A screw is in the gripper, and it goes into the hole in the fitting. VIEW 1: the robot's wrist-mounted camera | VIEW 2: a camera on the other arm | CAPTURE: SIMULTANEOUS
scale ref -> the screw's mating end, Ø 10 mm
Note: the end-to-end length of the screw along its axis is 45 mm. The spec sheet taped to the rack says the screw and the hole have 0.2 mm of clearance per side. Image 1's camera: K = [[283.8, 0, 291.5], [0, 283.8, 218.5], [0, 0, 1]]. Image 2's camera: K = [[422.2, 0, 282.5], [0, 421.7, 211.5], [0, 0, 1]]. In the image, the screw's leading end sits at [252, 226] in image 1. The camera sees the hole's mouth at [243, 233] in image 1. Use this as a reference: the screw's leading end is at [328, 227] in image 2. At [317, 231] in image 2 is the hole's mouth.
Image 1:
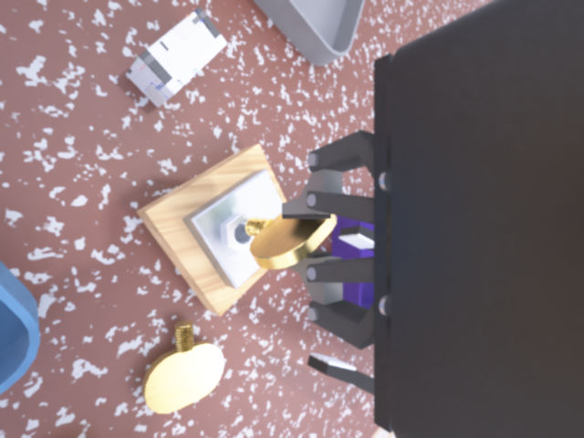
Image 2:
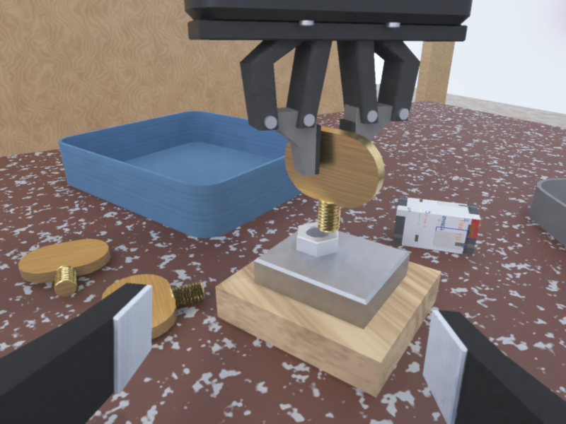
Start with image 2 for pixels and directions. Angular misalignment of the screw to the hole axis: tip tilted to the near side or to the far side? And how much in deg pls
far side, 4°

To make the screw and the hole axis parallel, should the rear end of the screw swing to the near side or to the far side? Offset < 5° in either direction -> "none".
none

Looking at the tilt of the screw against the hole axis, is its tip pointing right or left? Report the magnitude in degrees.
0°

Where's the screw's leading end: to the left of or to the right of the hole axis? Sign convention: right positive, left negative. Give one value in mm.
4.7

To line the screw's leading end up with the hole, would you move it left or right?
left

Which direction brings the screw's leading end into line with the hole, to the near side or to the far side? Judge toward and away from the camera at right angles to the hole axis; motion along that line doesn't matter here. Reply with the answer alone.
far side
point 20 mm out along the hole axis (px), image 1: [267, 236]
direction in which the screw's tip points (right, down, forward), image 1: [-0.72, -0.05, 0.69]
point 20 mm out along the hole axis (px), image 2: [319, 191]
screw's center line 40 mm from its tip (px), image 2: [333, 143]
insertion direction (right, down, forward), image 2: [0.00, 0.91, 0.42]
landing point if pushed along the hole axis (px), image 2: [328, 233]
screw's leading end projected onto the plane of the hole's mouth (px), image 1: [249, 226]

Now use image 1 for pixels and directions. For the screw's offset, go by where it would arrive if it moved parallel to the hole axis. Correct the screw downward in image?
Yes
